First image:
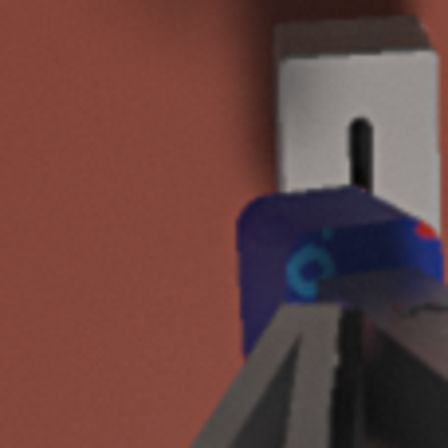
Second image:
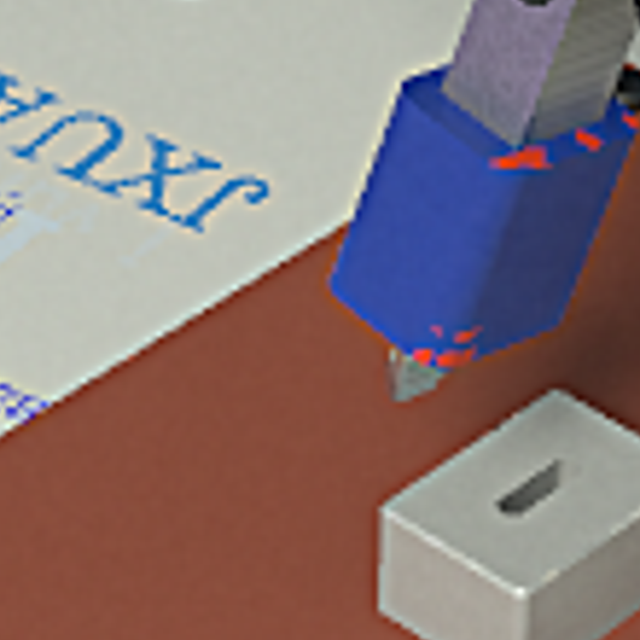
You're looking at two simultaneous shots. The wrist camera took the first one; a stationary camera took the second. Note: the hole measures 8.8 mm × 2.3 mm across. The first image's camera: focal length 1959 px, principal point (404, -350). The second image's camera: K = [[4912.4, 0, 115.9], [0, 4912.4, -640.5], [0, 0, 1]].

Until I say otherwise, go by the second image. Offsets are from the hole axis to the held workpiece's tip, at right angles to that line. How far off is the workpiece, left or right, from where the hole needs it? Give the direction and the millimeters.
10.4 mm left

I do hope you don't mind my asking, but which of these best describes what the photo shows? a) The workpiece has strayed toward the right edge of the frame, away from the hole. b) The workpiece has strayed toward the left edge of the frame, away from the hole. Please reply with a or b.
b

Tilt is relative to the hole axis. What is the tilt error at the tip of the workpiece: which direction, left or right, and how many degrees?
Left, 16°

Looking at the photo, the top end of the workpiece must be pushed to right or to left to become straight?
left

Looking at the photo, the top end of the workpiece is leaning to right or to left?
right

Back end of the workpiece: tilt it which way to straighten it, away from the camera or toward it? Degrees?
Toward the camera, 4°
